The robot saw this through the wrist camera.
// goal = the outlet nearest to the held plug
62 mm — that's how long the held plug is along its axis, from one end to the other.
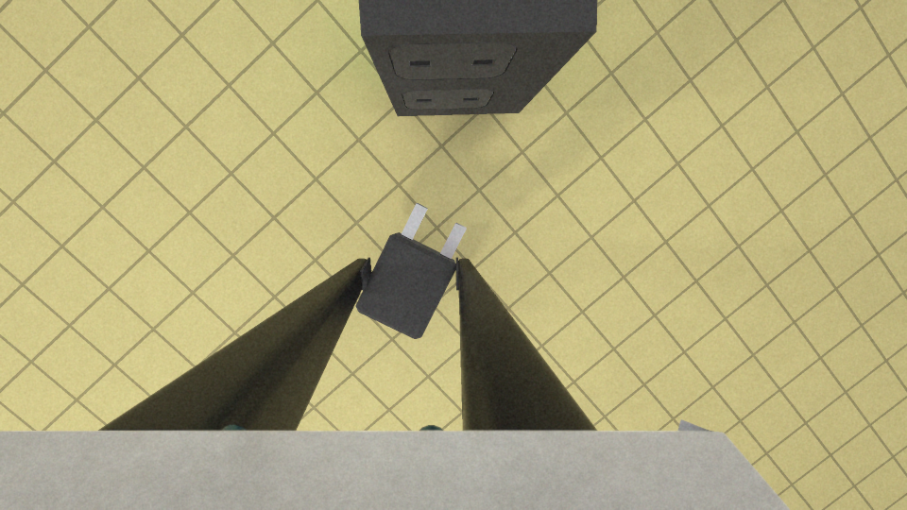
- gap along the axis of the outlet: 53.8 mm
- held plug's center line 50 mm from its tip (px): (399, 301)
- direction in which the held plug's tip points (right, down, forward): [0.45, -0.89, -0.08]
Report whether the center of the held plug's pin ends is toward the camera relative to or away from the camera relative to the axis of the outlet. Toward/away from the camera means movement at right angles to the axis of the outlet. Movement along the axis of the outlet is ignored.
away
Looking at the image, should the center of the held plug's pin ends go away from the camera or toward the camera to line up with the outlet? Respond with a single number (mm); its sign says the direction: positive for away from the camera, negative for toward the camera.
-6.3
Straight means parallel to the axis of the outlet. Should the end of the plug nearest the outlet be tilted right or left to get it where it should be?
left
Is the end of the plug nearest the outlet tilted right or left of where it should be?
right
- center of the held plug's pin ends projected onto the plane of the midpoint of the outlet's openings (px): (437, 104)
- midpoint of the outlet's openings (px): (447, 100)
